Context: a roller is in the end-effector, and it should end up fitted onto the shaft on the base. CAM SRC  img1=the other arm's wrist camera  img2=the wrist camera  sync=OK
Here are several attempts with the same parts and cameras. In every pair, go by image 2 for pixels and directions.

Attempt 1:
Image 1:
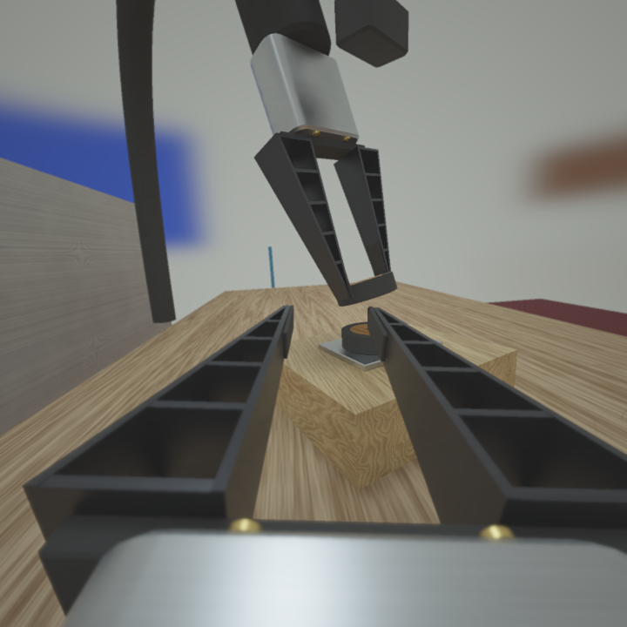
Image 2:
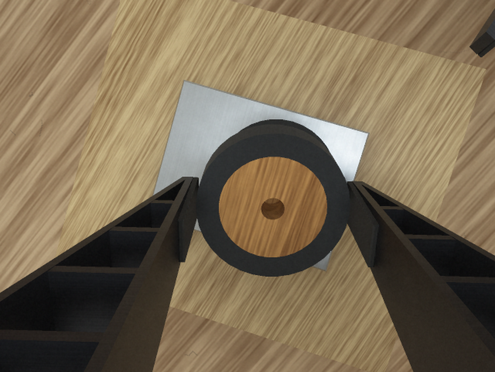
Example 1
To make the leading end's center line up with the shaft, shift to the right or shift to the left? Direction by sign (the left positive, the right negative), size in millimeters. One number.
-0.2
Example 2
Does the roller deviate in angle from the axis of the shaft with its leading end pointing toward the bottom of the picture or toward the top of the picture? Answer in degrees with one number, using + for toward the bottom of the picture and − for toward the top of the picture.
-16
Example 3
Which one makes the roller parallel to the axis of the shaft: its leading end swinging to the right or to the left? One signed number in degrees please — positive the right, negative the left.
5
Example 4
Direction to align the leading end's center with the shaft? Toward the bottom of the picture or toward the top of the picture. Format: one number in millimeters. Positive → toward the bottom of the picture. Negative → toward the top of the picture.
-2.9
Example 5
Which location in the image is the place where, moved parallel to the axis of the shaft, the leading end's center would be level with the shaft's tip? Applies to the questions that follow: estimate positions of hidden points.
[272, 191]
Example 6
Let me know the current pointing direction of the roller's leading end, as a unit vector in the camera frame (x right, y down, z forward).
[0.01, -0.33, 0.94]

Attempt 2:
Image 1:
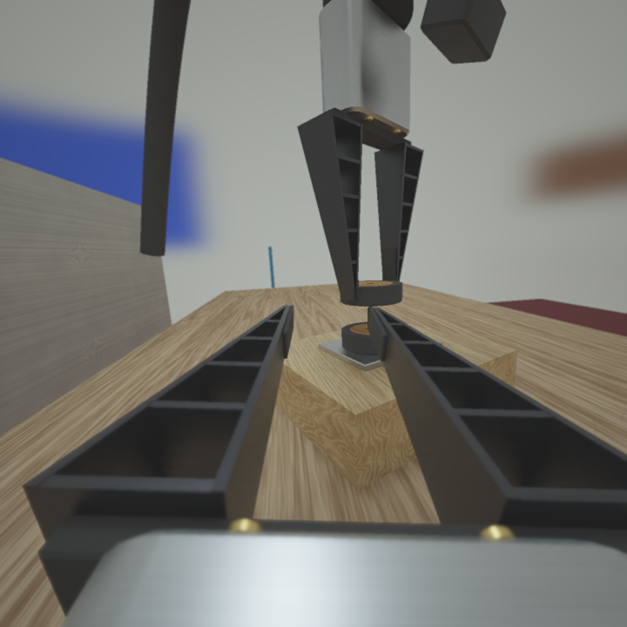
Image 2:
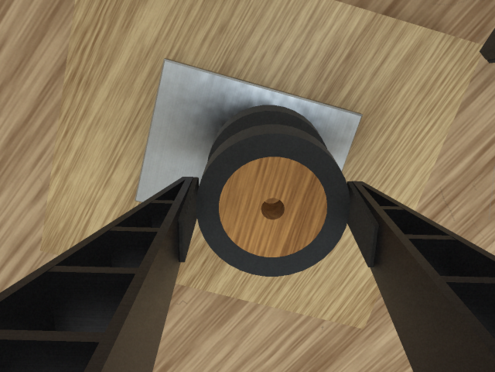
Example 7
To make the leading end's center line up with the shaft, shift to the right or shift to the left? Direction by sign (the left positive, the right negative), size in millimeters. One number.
0.0
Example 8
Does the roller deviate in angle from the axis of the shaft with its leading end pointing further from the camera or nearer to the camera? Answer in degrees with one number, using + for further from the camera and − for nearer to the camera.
0
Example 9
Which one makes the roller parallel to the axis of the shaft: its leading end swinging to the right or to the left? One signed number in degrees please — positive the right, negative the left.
0
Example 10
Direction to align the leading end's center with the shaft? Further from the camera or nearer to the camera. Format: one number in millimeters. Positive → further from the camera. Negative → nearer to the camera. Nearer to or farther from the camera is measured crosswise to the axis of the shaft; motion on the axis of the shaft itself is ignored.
0.0
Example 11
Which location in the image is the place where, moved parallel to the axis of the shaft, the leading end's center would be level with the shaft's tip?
[270, 188]
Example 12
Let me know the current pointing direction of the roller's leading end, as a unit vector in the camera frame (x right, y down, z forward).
[0.01, -0.33, 0.94]

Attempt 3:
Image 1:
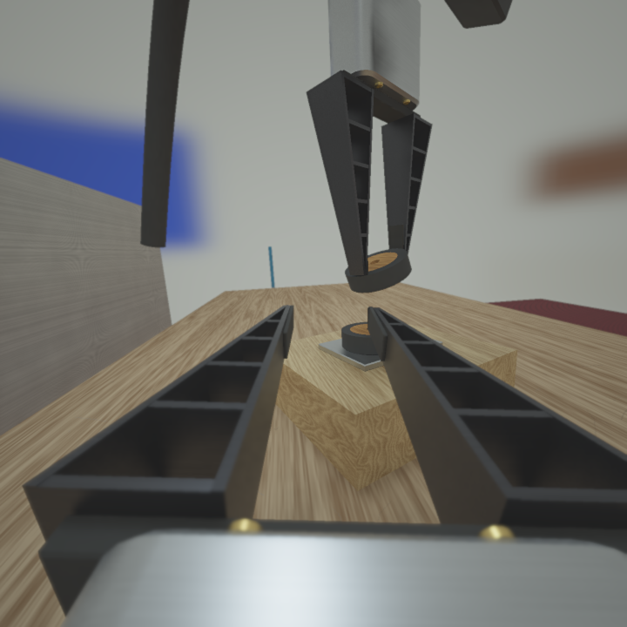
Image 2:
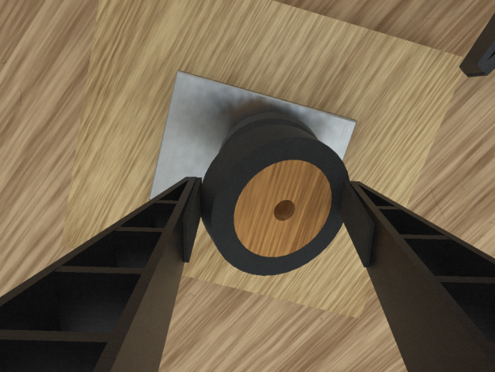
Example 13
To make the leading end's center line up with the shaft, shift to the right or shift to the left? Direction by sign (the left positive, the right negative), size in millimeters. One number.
-2.5
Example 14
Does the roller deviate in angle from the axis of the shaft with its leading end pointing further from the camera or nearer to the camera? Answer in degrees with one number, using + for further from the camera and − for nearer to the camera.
-8
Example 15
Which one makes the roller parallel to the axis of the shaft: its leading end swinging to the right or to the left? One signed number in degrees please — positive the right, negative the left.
21
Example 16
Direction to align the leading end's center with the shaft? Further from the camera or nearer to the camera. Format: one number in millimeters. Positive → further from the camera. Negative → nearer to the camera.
7.0
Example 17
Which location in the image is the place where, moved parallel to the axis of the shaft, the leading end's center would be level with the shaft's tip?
[265, 172]
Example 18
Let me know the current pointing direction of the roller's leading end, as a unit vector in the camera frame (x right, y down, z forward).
[-0.36, -0.39, 0.84]

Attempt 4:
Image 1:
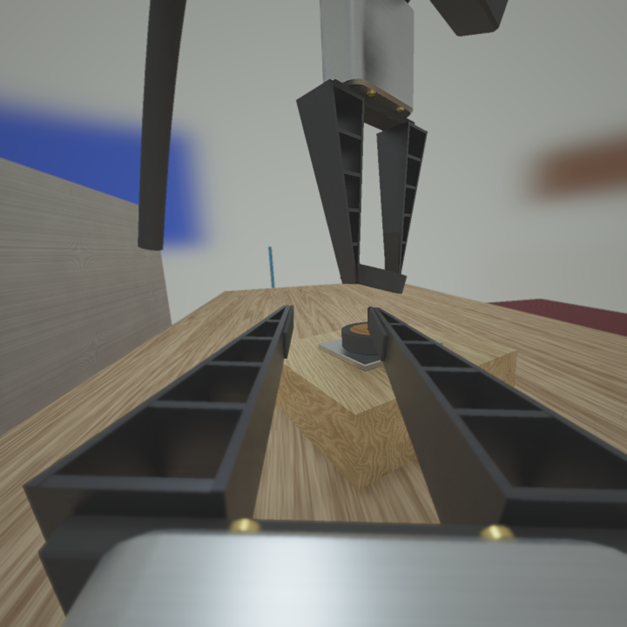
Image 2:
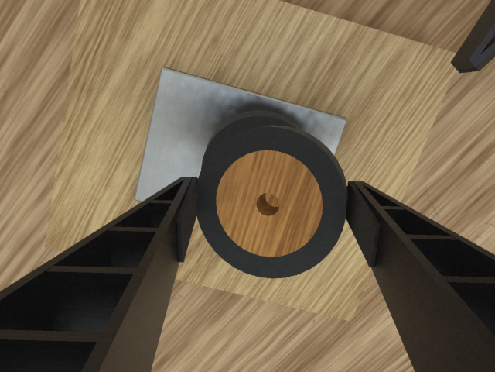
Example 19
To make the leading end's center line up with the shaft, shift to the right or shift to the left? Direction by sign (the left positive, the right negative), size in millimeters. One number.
5.4
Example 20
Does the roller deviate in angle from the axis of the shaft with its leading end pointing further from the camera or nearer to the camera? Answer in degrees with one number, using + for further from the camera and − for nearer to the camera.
11
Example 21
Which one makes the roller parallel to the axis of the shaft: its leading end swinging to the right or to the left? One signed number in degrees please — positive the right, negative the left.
-12
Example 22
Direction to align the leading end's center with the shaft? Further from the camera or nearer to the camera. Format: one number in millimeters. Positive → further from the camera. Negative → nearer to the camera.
2.7
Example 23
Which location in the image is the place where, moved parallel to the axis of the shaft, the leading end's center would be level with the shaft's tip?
[273, 180]
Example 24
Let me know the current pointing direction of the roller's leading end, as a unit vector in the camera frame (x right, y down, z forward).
[0.24, -0.16, 0.96]

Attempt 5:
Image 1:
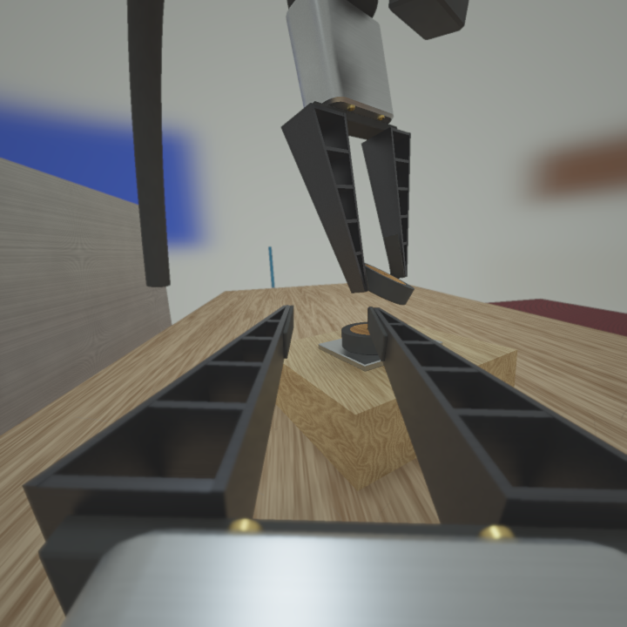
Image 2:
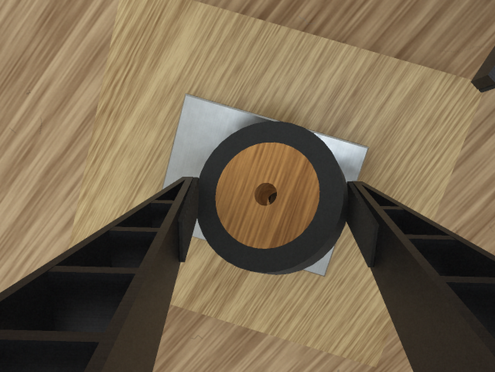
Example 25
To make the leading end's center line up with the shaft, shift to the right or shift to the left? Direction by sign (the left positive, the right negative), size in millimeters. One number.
0.8
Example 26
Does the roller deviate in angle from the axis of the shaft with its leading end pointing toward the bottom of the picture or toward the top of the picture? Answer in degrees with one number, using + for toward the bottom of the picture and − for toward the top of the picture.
24
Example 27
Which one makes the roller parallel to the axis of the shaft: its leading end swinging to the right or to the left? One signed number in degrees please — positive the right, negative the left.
-14
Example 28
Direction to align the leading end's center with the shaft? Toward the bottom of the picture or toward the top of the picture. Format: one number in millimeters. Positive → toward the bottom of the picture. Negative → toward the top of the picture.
6.0
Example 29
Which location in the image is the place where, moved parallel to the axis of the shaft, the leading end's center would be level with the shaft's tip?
[278, 194]
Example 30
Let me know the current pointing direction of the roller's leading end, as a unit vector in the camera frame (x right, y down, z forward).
[0.32, 0.23, 0.92]
